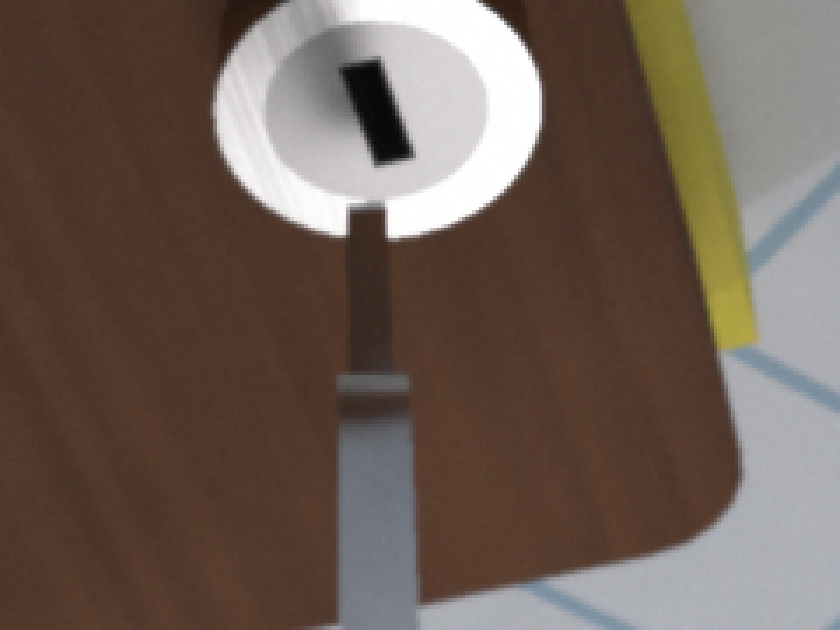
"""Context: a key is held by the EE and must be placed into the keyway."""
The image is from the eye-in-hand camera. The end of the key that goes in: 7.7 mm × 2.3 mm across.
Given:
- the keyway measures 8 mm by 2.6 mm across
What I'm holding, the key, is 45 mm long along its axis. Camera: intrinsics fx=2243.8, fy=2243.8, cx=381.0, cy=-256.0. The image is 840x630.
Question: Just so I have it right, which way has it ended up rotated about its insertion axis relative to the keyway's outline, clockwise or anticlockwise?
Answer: Clockwise
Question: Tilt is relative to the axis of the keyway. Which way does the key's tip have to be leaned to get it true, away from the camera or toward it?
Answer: Away
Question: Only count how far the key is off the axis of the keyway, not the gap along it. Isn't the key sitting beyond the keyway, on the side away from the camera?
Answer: Yes
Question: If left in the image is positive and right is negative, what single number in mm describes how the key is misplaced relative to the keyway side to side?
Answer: +0.9 mm
